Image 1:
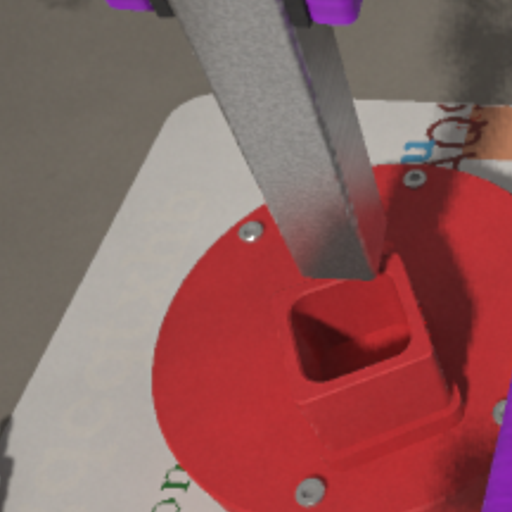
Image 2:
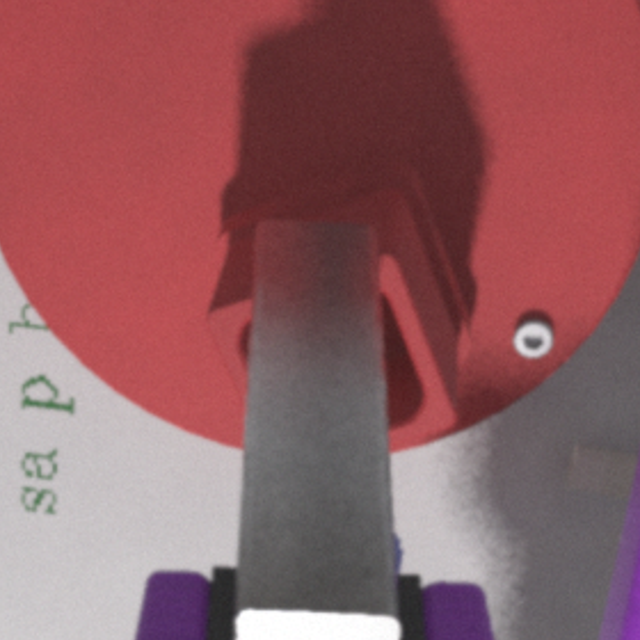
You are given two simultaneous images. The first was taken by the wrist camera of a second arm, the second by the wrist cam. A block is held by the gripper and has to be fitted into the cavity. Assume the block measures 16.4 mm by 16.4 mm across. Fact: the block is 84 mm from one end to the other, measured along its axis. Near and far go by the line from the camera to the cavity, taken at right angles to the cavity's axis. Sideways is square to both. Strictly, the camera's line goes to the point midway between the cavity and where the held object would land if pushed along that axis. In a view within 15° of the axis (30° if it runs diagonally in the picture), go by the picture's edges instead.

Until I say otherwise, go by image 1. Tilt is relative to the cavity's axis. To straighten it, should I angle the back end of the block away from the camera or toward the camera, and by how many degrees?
Away from the camera, 6 degrees

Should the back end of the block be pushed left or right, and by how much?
Left, 2°

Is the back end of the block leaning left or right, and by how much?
Right, 2°

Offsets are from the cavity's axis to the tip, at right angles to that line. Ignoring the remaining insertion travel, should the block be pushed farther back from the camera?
No.

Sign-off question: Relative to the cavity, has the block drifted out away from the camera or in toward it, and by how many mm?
Out away from the camera, 15.7 mm

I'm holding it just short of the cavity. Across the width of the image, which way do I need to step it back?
To the left.

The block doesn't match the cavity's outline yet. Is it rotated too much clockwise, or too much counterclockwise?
It's rotated too much clockwise.

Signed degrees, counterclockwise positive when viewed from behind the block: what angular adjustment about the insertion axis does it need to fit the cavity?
+24
